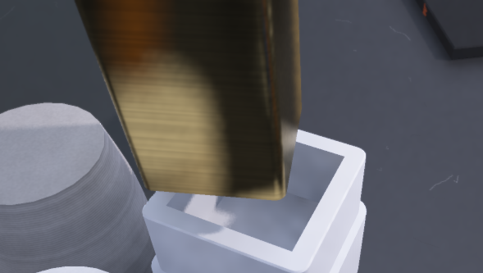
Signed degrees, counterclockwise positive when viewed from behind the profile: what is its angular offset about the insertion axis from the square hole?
+17
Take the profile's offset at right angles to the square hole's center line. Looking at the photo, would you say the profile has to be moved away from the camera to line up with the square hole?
No
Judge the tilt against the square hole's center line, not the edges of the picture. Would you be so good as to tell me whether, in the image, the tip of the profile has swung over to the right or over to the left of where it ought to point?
It has swung 2° over to the right.
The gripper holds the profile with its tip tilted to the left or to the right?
The tip is tilted to the right.
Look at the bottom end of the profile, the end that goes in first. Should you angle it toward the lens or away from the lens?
toward
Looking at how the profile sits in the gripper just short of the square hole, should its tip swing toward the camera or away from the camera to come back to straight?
Its tip should swing 2° toward the camera.
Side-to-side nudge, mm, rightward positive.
6.2 mm
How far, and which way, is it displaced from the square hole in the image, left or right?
6.2 mm left
